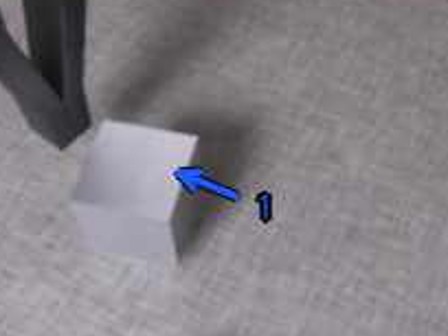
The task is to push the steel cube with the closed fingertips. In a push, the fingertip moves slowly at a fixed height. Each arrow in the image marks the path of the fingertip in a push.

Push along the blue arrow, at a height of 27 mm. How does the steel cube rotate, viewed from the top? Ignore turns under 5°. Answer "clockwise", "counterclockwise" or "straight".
counterclockwise
